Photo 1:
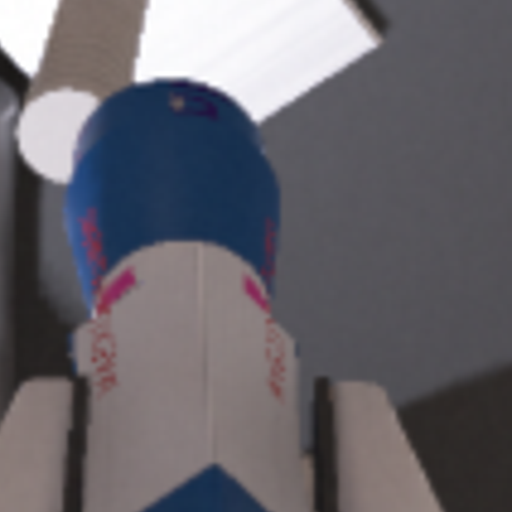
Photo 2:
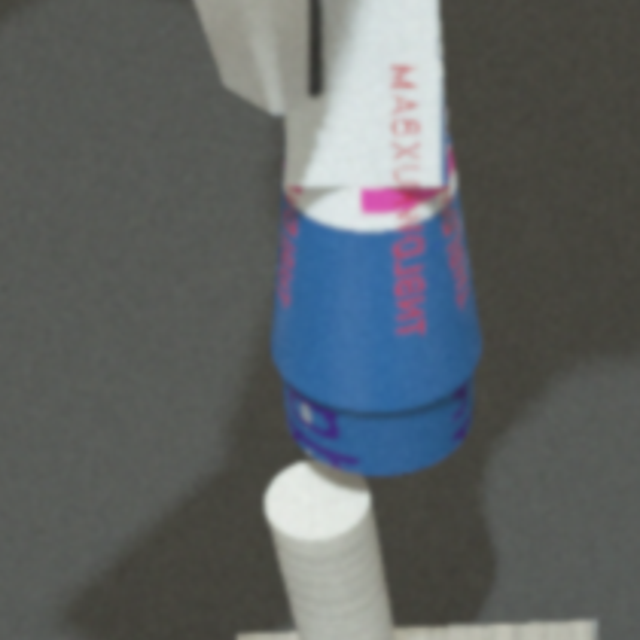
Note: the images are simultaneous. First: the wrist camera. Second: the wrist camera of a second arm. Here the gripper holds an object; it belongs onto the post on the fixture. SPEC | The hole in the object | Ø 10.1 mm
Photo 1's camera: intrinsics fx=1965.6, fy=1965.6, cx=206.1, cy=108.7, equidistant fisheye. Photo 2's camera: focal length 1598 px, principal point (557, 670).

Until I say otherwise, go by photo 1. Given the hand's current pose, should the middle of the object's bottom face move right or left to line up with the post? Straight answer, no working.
left
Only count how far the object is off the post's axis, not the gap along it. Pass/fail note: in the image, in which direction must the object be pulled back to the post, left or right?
Left
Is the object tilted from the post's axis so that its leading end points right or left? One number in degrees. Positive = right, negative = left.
-6
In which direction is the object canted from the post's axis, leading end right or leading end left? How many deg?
left, 6 deg
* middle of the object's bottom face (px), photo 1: (169, 161)
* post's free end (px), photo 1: (69, 137)
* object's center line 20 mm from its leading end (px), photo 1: (178, 284)
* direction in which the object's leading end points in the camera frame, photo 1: [-0.05, -0.46, 0.89]
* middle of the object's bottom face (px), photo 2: (380, 413)
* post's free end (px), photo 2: (317, 498)
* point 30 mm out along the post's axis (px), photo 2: (261, 238)
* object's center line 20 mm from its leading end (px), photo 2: (371, 227)
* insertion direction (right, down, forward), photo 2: [0.02, 0.56, 0.83]
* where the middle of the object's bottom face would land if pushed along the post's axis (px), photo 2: (384, 438)
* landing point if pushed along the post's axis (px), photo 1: (171, 143)
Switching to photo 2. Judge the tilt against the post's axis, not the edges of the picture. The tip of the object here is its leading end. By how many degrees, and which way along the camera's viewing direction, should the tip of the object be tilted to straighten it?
4° away from the camera
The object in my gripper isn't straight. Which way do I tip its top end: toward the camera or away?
Toward the camera.
